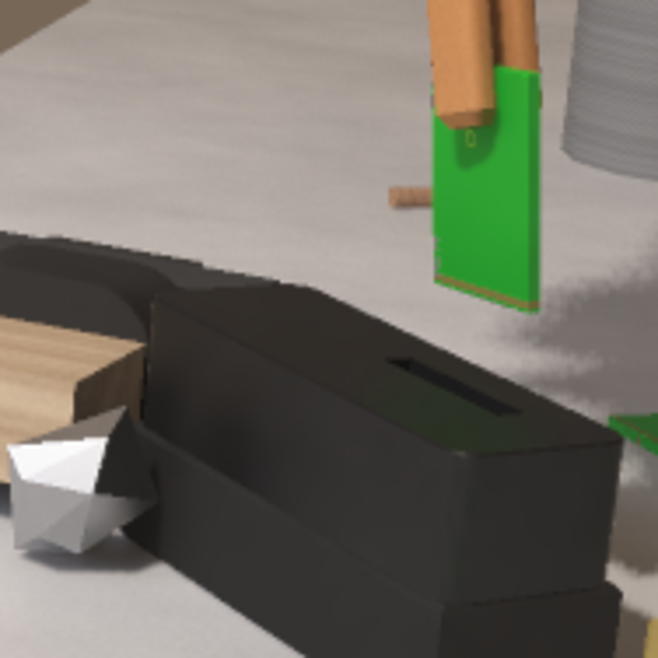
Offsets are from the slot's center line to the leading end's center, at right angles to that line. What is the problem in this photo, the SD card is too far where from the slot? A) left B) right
B

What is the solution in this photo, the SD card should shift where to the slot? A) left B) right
A

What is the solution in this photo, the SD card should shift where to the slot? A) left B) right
A

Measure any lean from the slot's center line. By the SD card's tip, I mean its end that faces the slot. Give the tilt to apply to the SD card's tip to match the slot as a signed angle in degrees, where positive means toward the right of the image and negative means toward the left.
-6.9°

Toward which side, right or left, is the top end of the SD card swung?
left

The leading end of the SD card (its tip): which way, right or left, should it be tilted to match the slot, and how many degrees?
Left, 6.9°

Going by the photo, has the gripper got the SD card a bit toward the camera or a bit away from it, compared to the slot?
A bit away from the camera, 16.9 mm.

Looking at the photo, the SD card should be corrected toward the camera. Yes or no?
Yes
